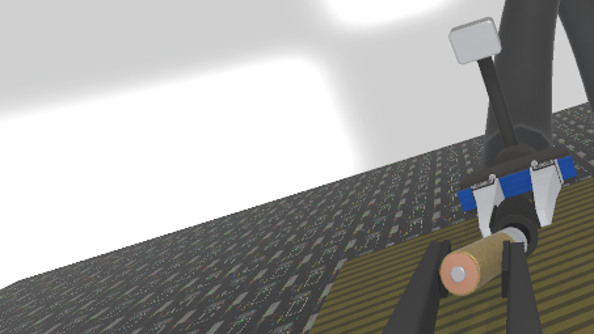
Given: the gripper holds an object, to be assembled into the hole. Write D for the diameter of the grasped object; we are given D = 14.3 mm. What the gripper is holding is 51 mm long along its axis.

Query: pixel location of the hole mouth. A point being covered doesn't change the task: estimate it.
(514, 238)
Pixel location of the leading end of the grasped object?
(511, 243)
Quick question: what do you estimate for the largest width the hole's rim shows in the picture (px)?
32 px
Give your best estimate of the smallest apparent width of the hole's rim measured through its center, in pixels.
31 px
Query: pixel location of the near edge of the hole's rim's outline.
(515, 222)
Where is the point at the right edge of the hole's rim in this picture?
(530, 238)
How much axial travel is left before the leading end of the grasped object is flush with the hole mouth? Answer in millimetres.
13.7 mm
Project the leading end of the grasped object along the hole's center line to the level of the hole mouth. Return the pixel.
(512, 233)
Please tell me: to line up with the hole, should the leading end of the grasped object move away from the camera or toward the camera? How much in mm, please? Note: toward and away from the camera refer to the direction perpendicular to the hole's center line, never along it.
away, 2.0 mm
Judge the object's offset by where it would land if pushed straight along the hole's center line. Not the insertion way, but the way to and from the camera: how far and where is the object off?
2.0 mm too close to the camera
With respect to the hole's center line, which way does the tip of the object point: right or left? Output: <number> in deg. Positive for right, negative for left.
19
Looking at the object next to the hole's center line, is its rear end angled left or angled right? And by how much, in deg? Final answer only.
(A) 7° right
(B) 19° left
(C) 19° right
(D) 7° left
B
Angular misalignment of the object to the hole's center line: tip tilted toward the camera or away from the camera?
away
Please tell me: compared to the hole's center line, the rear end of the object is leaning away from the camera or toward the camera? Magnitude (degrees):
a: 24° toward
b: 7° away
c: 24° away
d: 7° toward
d
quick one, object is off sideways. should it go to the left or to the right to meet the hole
to the right
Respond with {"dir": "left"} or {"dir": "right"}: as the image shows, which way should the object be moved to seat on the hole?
{"dir": "right"}
